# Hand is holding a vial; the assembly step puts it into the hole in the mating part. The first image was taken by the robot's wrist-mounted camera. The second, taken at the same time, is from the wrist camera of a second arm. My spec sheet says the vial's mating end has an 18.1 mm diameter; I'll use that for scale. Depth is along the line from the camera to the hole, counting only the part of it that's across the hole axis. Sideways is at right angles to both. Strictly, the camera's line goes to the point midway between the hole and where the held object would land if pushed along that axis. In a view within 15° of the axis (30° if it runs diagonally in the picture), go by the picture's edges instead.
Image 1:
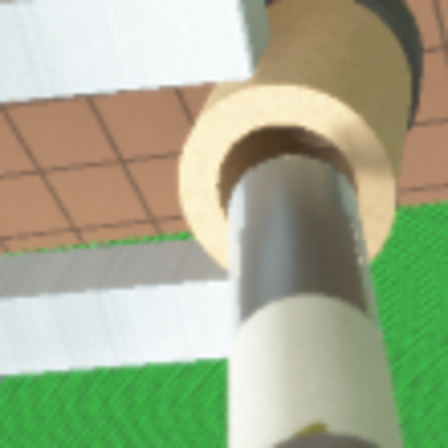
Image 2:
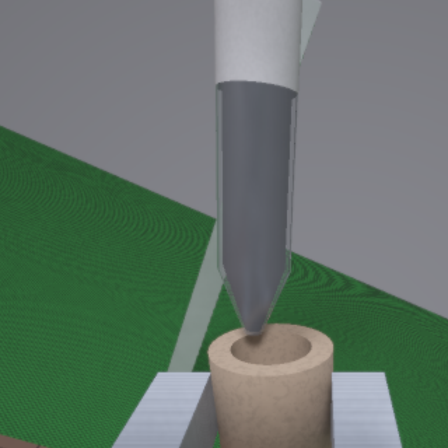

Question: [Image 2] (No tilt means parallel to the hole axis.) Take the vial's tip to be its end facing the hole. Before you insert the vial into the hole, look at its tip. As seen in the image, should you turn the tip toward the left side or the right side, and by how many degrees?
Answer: The right side, 5 degrees

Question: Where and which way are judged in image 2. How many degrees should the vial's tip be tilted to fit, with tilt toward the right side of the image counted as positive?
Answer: 5°

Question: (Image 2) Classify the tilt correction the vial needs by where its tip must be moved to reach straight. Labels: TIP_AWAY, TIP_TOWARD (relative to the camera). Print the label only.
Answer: TIP_AWAY

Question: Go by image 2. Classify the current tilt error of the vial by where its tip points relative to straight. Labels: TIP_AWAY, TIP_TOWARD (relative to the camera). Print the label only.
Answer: TIP_TOWARD

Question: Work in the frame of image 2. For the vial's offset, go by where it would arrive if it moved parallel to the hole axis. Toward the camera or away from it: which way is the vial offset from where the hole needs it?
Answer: Away

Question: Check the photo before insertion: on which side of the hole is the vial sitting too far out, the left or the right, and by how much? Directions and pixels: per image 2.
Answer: The left, 4.5 mm
